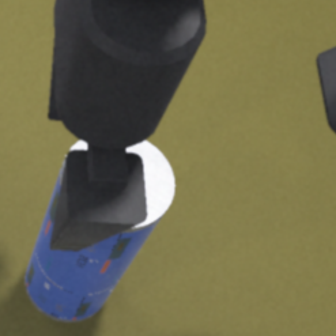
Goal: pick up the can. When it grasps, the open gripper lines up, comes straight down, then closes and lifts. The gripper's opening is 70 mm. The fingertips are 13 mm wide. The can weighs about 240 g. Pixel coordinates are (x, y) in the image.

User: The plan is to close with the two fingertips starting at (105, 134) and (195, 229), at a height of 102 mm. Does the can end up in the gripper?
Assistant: No.
